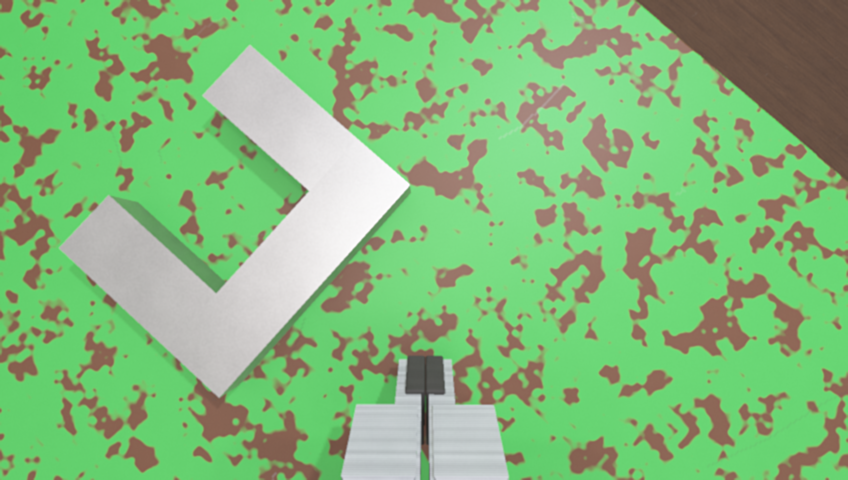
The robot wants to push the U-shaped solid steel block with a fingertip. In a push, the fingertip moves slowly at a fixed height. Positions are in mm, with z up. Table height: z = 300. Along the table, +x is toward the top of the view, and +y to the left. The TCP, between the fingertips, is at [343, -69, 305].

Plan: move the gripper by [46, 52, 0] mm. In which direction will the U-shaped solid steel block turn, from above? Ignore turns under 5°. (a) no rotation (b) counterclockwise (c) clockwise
a

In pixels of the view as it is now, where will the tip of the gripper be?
[278, 248]
